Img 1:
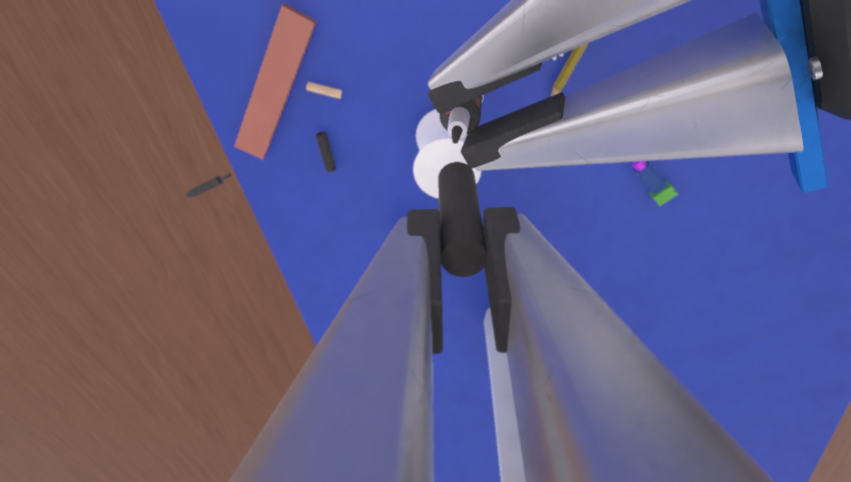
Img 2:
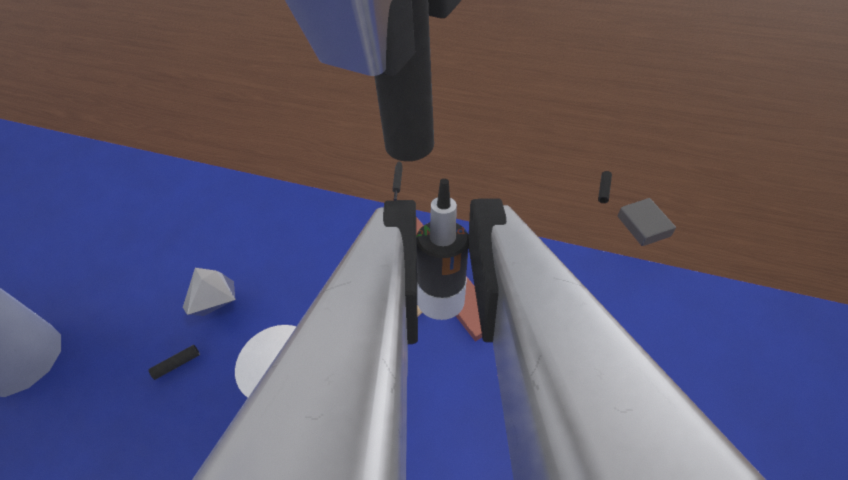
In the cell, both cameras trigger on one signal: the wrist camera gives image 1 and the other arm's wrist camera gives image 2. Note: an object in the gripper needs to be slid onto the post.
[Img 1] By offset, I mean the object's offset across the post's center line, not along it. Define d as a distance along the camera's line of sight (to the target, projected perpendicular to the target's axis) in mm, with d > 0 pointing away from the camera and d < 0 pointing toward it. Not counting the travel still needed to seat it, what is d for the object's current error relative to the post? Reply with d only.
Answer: 7.8

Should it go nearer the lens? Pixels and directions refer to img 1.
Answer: Yes

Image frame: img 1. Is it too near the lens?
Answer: No

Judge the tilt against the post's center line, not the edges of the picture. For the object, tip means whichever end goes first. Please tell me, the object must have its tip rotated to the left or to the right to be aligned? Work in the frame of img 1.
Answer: To the right.

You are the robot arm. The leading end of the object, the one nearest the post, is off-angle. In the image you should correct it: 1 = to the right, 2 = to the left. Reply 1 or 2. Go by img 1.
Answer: 1

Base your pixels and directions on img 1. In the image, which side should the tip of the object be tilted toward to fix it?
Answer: Right

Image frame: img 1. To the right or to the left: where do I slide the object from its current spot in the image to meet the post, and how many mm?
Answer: To the left, 2.2 mm

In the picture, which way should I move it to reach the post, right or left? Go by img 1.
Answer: left

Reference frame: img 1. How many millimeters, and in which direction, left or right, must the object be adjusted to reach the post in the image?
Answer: 2.2 mm, left

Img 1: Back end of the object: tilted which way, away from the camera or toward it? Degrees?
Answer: Toward the camera, 2°

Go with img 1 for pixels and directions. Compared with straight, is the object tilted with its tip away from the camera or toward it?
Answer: It's tilted with its tip away from the camera.
